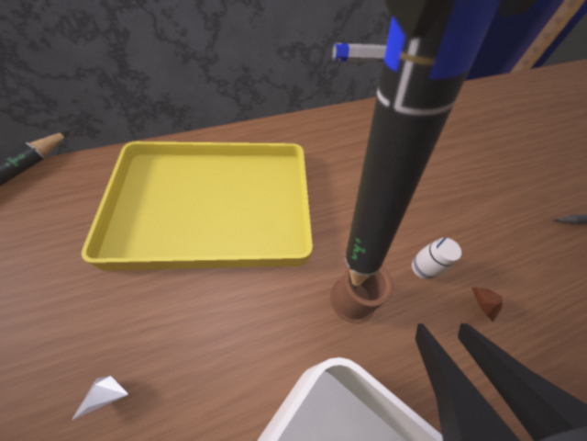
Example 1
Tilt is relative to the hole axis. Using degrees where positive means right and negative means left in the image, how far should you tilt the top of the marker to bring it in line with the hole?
7°

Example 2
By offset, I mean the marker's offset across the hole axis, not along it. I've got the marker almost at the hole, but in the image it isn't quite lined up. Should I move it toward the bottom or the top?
top

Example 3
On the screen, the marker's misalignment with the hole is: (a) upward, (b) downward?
(b) downward

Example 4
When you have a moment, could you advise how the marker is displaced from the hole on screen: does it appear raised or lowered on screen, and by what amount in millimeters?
Lowered, 7.3 mm

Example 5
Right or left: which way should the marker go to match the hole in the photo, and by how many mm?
Right, 12.0 mm

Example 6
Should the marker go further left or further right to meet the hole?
right

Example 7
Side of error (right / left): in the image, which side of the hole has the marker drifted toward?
Left

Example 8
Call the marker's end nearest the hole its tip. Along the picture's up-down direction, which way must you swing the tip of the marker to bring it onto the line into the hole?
Upward
